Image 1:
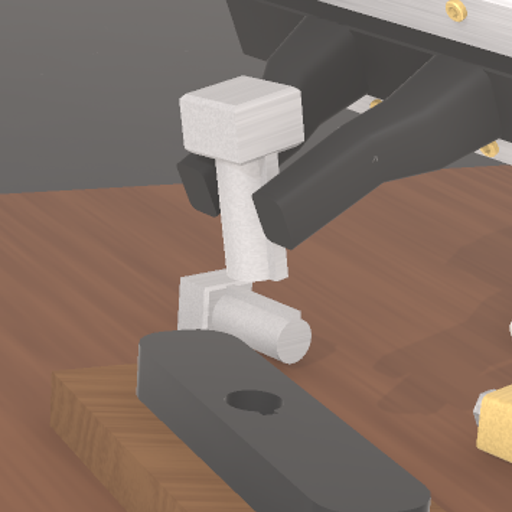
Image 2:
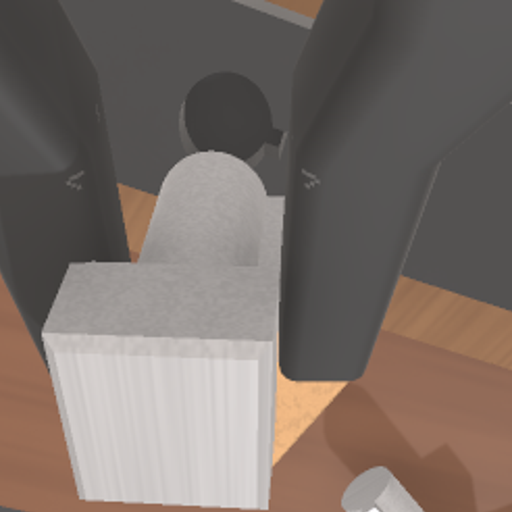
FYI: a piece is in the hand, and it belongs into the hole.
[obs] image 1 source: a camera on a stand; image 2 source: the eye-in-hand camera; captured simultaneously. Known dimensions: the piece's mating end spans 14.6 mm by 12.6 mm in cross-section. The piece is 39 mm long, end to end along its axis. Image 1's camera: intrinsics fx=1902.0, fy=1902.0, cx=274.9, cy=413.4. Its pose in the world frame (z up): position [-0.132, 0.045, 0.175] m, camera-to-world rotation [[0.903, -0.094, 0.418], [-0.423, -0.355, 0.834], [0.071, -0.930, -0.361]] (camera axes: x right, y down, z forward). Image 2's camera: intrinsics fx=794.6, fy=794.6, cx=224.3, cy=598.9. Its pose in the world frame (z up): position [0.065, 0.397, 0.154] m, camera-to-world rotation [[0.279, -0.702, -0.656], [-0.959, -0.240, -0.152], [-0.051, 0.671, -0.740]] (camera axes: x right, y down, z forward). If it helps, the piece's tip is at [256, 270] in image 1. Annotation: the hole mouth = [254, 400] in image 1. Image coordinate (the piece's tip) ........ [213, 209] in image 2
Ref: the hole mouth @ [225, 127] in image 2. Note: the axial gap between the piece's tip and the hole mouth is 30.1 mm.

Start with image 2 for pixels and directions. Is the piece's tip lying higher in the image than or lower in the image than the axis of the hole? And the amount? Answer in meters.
lower, 0.0022 m
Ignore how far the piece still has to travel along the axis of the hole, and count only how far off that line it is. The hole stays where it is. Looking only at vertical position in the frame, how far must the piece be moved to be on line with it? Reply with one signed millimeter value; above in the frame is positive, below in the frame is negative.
+2.2 mm
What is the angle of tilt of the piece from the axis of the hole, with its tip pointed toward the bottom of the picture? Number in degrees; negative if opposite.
-9
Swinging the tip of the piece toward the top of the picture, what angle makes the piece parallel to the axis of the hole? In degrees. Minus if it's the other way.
-9
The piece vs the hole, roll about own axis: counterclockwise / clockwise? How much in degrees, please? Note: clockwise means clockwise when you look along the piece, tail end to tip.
counterclockwise, 17°
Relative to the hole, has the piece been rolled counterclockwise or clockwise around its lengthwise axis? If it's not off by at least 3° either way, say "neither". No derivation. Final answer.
counterclockwise
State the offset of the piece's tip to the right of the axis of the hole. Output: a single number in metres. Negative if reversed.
0.0002
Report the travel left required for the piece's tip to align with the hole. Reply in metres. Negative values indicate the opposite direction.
0.0002
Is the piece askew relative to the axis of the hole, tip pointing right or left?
right
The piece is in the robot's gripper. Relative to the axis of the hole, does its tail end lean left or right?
left
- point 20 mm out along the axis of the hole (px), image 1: [260, 314]
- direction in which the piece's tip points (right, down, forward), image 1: [0.08, 0.90, 0.43]
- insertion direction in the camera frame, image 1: [-0.07, 0.93, 0.36]
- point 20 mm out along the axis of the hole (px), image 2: [217, 165]
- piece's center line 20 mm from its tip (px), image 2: [192, 307]
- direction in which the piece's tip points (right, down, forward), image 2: [0.10, -0.78, 0.62]
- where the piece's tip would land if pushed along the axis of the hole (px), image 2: [226, 144]
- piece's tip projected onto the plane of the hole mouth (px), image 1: [247, 402]
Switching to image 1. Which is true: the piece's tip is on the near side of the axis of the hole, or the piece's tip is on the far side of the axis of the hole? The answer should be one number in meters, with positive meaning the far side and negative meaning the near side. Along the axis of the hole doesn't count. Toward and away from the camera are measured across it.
-0.0016
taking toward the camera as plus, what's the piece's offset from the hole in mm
+1.6 mm
